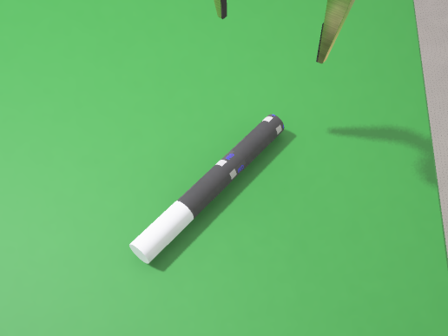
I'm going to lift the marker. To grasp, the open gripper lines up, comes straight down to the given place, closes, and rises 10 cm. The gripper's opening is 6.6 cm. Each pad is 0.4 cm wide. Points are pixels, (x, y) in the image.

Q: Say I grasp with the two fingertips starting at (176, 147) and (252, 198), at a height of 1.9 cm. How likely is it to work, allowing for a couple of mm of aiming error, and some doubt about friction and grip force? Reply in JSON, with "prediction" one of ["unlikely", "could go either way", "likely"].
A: {"prediction": "unlikely"}
